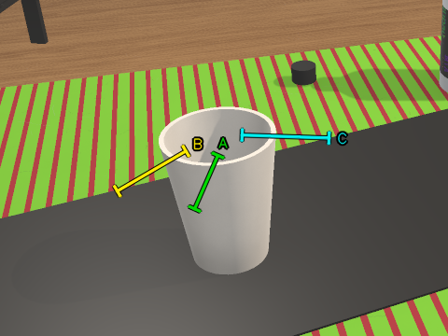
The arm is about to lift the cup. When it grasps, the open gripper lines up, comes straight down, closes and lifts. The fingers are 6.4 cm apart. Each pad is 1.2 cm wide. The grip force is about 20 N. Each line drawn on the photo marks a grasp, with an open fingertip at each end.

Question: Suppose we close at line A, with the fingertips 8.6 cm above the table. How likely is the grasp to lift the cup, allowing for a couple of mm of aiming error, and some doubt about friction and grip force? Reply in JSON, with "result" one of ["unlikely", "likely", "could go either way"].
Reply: {"result": "likely"}
